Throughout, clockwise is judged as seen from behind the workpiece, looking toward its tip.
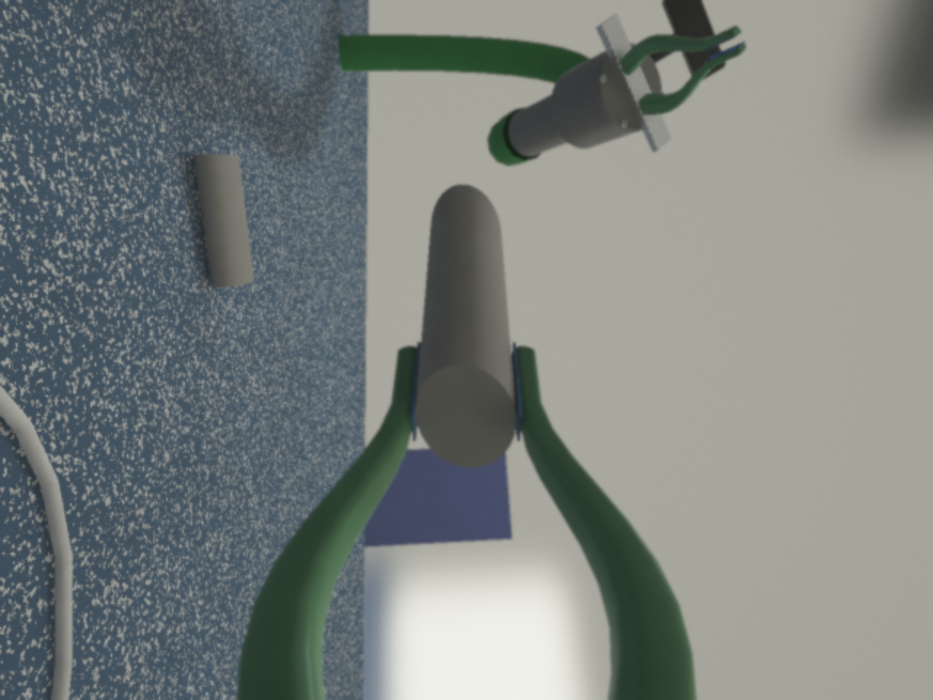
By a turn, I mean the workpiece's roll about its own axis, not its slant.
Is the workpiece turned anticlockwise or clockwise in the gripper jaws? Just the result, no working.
Anticlockwise
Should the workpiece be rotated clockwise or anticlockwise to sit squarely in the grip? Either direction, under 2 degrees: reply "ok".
Clockwise
